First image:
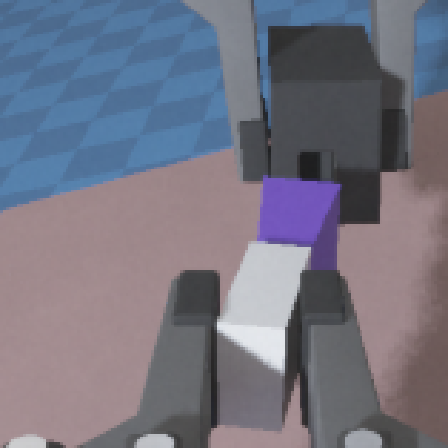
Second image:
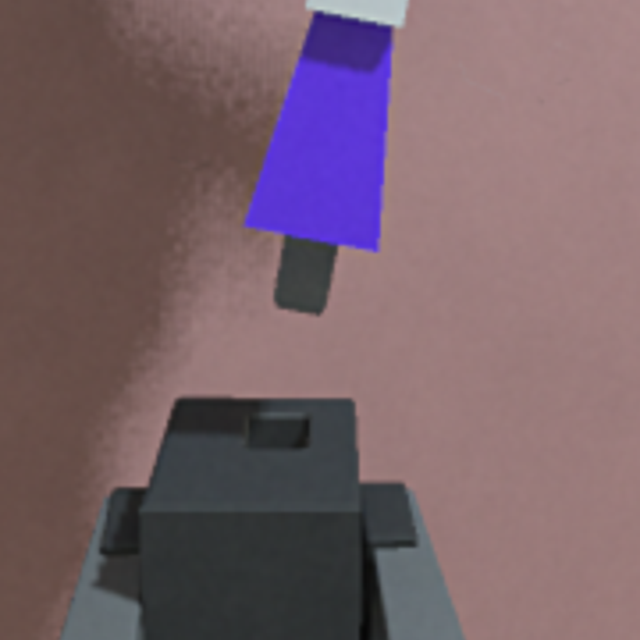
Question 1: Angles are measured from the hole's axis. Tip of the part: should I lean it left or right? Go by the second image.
Right.
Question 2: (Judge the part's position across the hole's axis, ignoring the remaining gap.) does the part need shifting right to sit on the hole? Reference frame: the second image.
no
